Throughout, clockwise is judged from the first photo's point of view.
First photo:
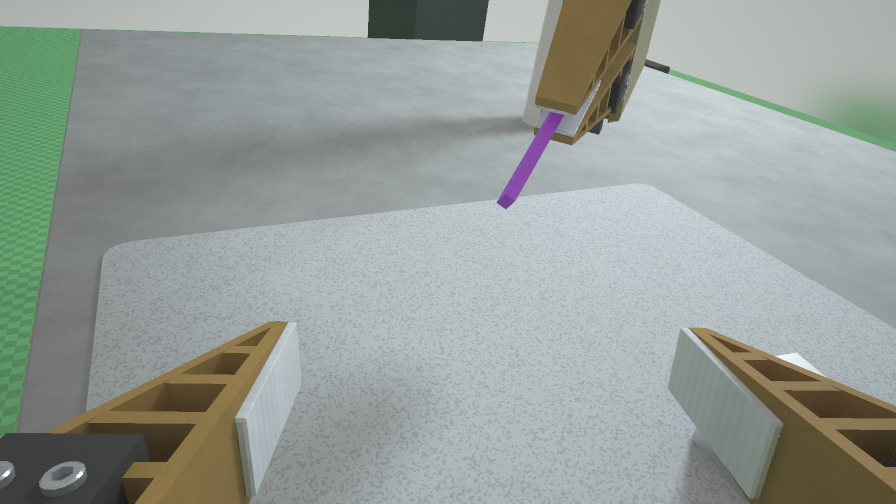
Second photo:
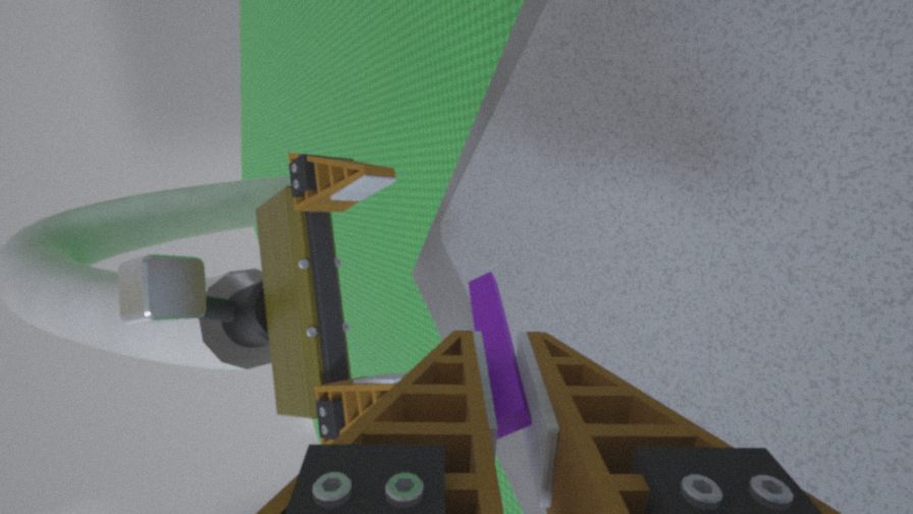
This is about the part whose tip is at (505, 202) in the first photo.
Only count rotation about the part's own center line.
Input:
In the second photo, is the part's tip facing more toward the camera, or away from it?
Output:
away
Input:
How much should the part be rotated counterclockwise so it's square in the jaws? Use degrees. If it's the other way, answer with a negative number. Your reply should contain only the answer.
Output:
29
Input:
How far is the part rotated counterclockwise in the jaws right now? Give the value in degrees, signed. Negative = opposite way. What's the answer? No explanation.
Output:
-29
